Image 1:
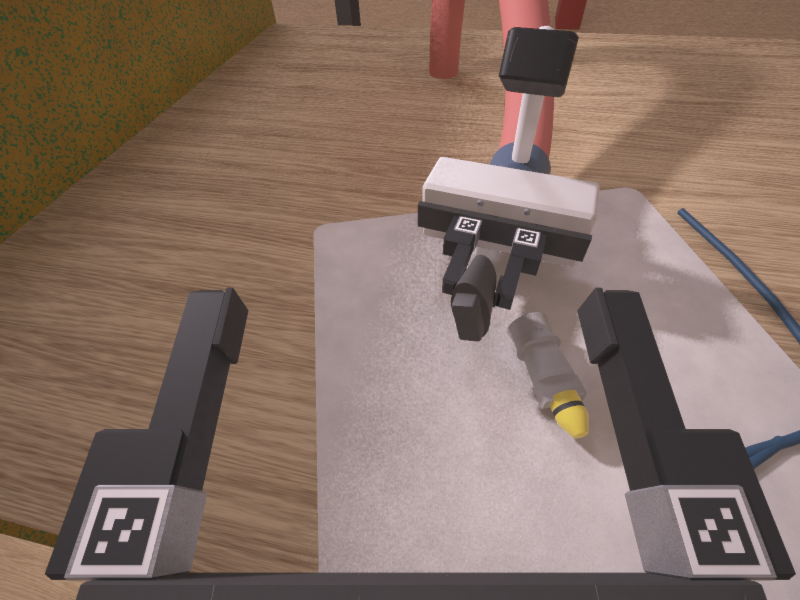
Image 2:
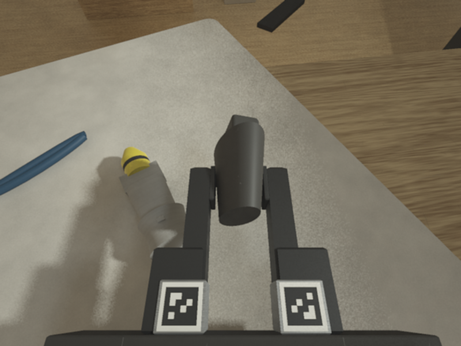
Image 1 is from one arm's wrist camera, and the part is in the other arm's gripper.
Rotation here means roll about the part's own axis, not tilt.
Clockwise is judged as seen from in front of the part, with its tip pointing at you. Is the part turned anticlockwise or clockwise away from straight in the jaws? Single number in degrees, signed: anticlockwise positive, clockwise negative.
15
